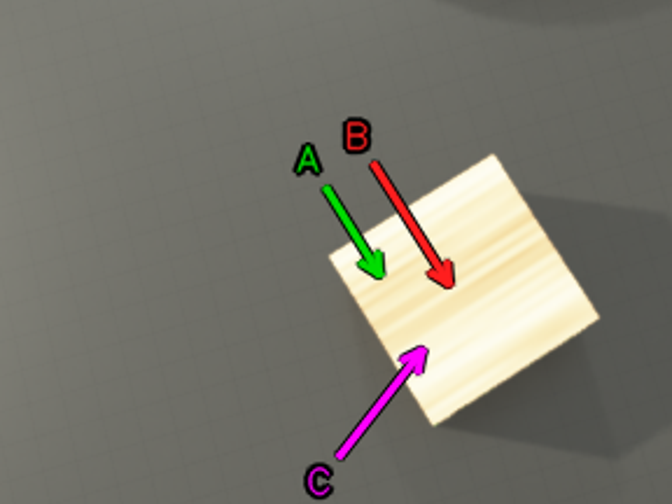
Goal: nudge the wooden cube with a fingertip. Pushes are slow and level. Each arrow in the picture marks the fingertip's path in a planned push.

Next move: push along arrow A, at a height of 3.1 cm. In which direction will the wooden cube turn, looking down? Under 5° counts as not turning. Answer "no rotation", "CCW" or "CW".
CCW
